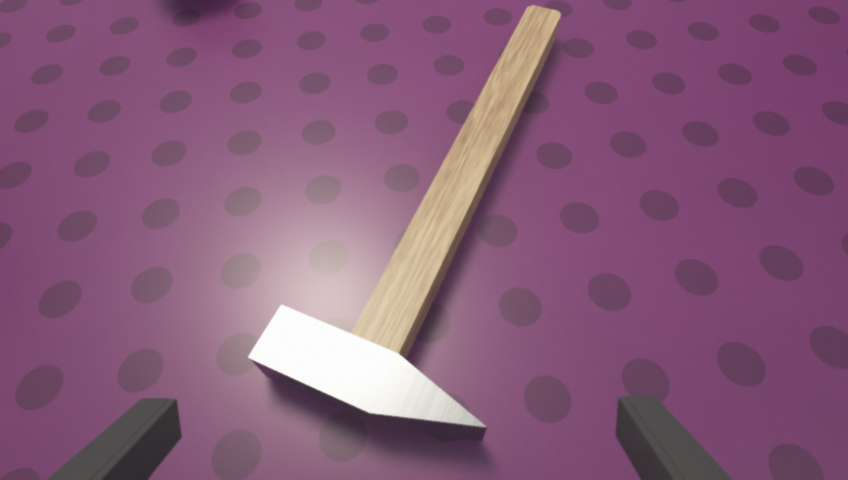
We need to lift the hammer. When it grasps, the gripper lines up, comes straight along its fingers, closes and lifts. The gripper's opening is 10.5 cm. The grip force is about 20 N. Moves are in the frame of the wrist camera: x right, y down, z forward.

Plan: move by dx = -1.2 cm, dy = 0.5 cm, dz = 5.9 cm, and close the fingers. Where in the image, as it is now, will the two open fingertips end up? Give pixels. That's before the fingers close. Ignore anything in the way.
(224, 375) and (519, 373)

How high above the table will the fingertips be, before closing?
2.6 cm

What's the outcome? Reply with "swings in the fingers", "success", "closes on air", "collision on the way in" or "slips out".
slips out
